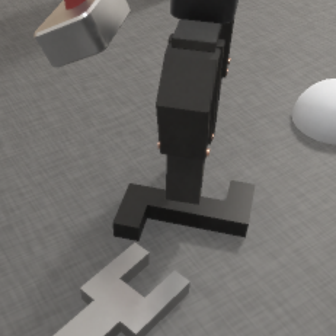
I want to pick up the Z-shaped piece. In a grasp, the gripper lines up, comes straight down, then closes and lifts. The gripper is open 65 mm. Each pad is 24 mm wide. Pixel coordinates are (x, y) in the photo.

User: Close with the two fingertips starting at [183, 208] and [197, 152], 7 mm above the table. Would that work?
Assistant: No.
